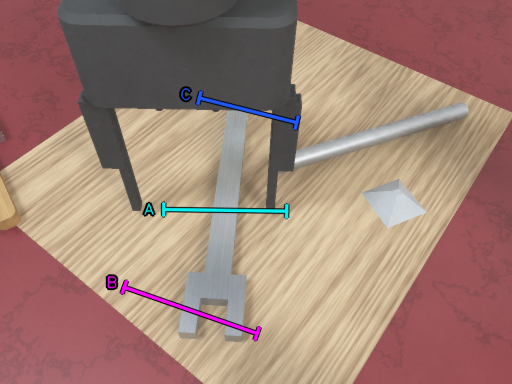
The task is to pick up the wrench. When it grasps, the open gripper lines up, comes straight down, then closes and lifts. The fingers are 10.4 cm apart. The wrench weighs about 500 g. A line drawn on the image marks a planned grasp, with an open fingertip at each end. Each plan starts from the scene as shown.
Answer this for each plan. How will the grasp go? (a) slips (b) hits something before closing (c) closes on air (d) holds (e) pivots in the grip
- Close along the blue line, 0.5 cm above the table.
e
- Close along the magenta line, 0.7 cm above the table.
e
